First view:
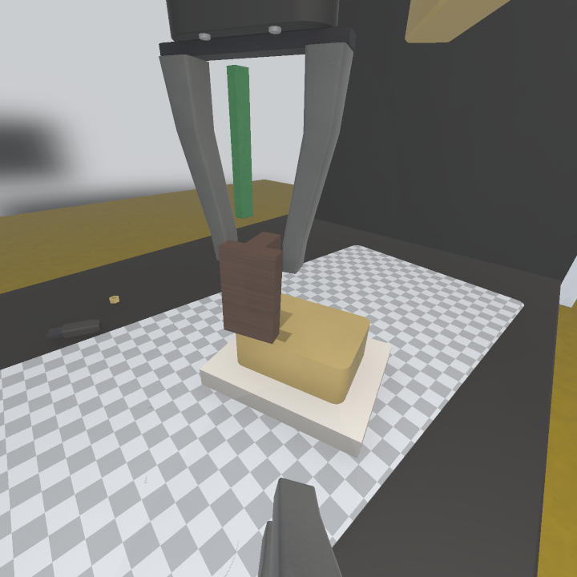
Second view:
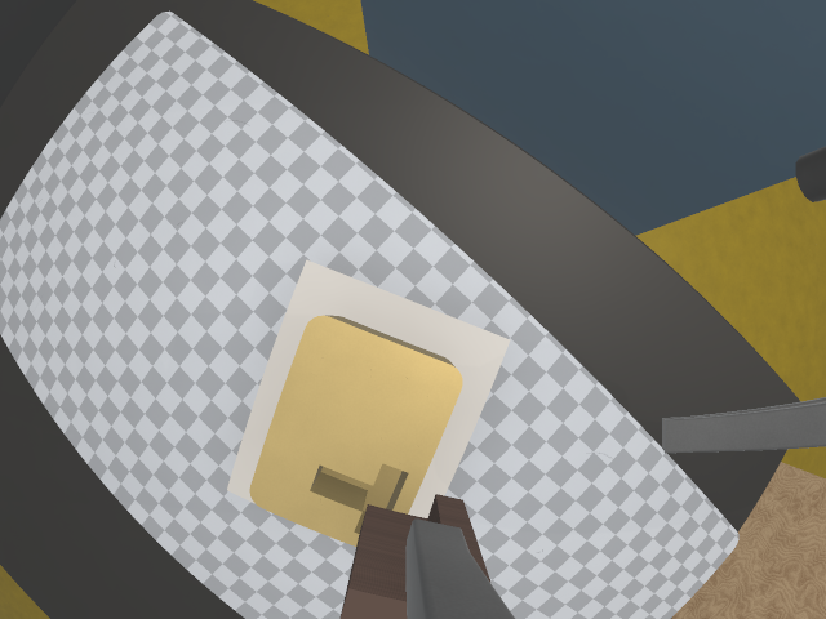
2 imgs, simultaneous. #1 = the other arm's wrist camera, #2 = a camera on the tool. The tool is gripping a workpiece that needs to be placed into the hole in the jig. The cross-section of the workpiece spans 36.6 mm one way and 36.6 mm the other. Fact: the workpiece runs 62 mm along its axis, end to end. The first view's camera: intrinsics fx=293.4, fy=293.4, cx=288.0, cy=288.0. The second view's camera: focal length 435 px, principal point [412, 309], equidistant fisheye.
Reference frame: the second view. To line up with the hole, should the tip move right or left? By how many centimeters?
left, 2.46 cm

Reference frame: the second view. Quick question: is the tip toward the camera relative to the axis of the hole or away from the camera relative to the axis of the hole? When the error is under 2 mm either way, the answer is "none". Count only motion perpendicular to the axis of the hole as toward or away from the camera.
away

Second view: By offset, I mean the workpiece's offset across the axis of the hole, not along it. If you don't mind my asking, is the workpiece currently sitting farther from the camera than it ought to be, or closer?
farther

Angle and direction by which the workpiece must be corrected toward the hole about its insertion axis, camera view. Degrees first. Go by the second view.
6° clockwise

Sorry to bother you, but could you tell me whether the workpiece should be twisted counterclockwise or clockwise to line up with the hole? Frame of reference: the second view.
Clockwise

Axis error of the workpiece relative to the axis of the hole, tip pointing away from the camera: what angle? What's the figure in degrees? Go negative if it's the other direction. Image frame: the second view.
2
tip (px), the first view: [259, 322]
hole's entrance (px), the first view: [275, 322]
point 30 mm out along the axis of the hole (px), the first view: [275, 290]
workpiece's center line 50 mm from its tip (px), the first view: [259, 259]
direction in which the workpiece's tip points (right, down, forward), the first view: [-0.06, 0.87, 0.49]
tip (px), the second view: [407, 529]
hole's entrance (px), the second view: [353, 493]
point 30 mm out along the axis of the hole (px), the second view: [344, 524]
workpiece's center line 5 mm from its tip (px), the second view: [407, 534]
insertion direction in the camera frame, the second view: [-0.01, 0.02, 1.00]
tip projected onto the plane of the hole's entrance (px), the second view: [407, 512]
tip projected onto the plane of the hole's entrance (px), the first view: [259, 339]
